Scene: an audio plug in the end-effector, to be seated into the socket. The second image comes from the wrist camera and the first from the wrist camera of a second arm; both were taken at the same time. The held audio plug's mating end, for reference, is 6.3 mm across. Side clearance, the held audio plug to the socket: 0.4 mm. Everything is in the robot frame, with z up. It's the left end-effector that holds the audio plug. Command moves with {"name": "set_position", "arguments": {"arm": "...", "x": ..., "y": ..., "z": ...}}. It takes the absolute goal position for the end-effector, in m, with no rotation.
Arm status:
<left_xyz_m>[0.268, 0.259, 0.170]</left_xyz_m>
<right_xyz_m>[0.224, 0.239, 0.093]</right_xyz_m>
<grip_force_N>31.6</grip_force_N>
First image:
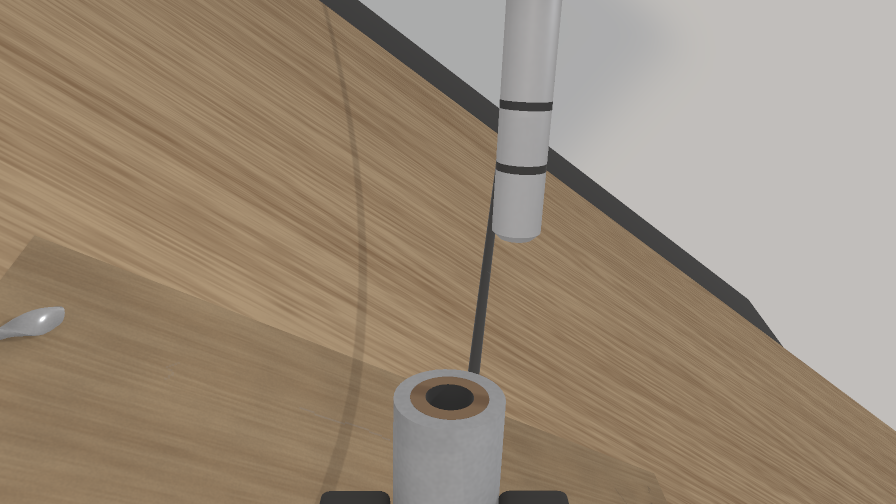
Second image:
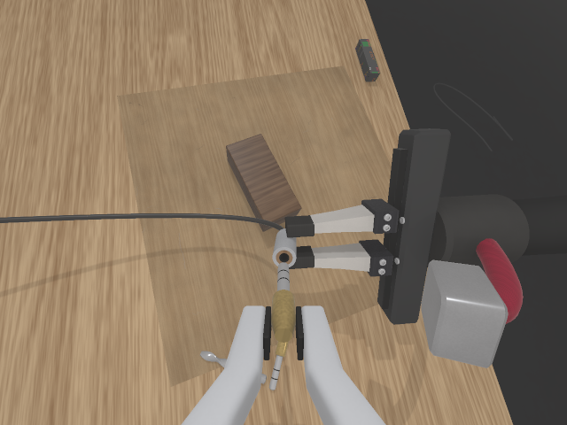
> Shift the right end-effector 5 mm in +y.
{"name": "set_position", "arguments": {"arm": "right", "x": 0.224, "y": 0.244, "z": 0.093}}
